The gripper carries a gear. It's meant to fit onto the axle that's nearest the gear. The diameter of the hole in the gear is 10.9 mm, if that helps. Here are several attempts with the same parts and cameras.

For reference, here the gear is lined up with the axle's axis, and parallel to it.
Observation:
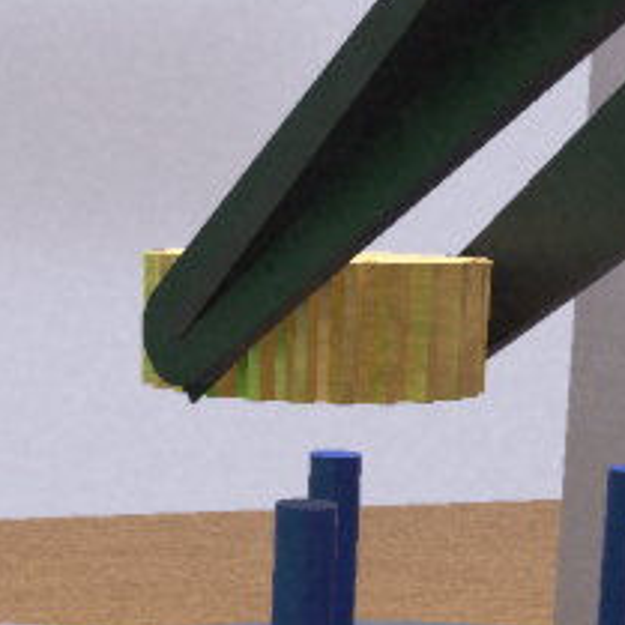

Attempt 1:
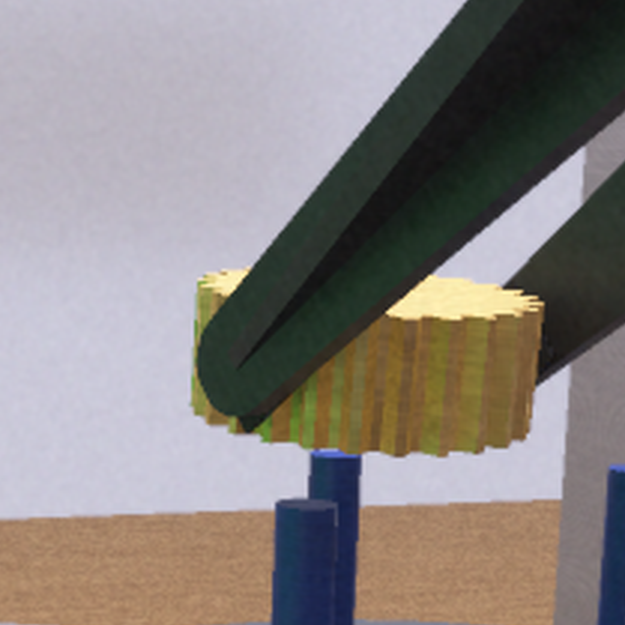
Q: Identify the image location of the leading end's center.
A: (358, 416)

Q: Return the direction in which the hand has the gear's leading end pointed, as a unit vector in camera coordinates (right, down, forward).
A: [-0.05, 0.96, 0.27]

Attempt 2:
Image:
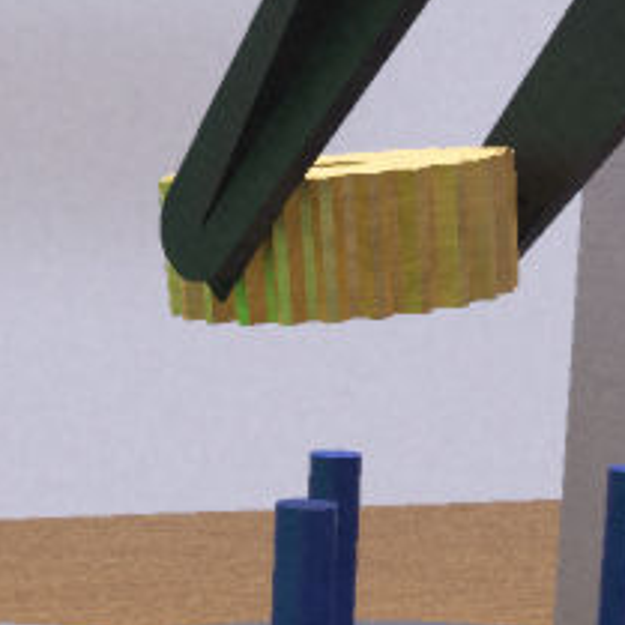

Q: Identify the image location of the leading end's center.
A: (342, 296)

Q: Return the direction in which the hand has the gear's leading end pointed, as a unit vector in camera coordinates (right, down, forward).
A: [0.09, 0.96, 0.25]

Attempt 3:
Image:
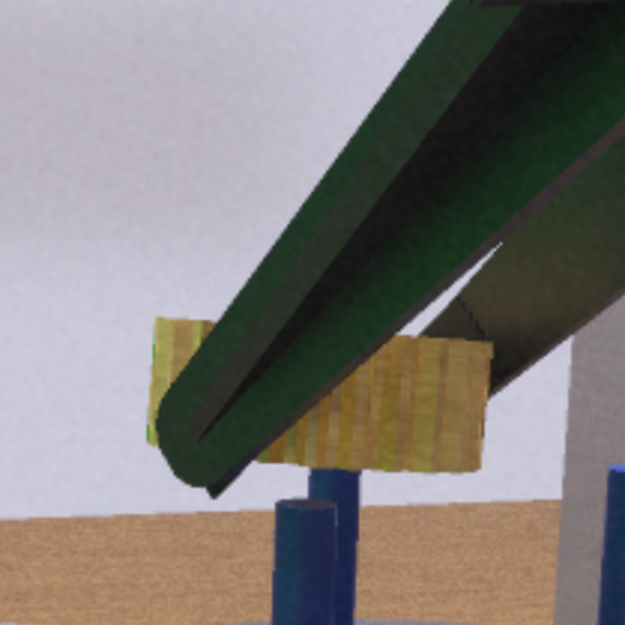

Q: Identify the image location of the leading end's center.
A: (312, 455)

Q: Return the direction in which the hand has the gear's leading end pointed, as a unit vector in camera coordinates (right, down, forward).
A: [-0.08, 0.99, 0.10]

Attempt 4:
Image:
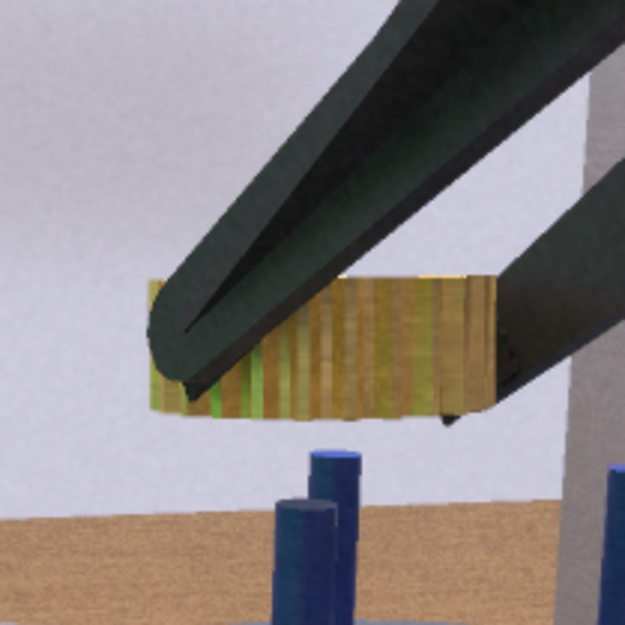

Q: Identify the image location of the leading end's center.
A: (320, 406)

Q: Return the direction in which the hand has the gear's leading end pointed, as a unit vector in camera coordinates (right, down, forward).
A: [0.01, 0.99, 0.14]

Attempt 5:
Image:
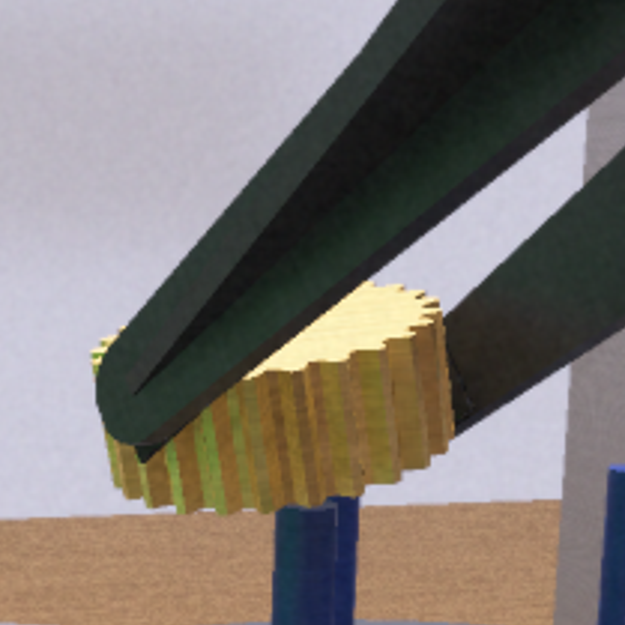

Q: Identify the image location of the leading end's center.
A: (281, 452)

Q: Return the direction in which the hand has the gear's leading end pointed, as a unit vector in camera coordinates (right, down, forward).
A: [0.15, 0.93, 0.34]

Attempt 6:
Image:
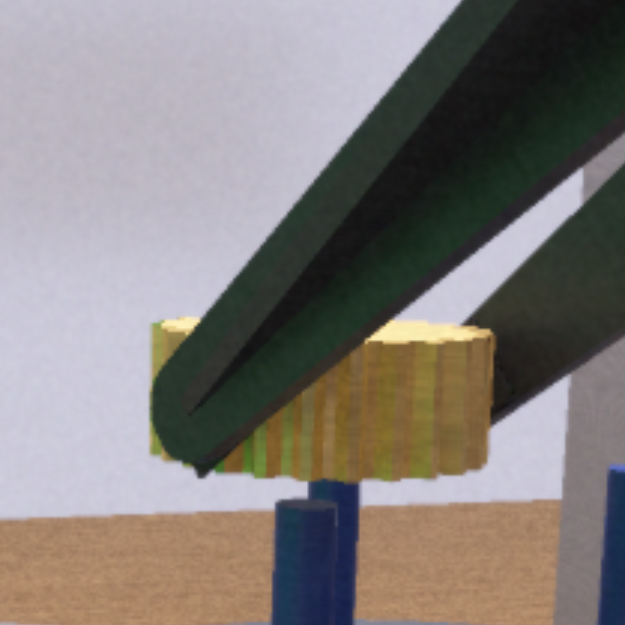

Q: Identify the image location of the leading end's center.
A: (316, 454)

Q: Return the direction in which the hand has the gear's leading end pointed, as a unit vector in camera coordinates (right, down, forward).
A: [-0.02, 0.98, 0.18]

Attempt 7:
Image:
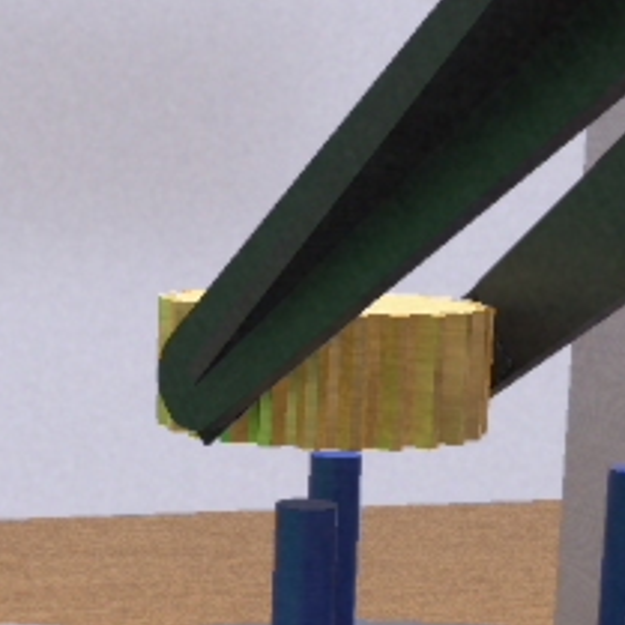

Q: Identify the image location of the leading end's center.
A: (319, 424)

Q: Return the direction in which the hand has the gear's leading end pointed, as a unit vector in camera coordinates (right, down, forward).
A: [-0.03, 0.98, 0.20]
